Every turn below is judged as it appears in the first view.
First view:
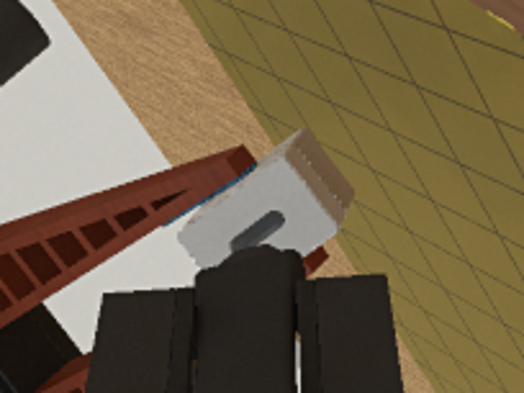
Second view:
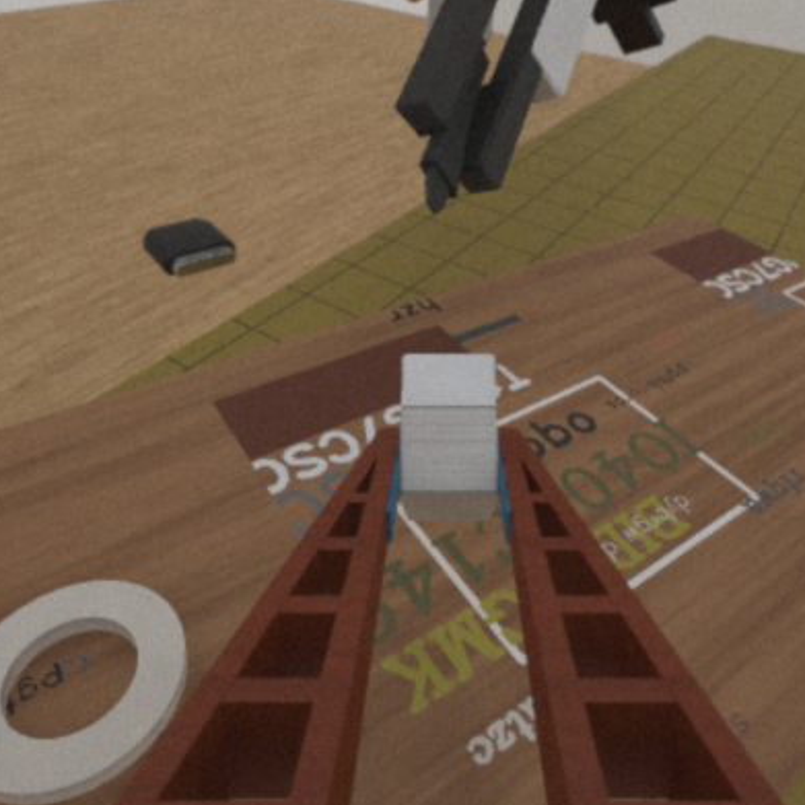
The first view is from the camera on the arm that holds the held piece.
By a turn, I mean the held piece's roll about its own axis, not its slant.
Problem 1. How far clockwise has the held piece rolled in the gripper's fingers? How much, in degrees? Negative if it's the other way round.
-10
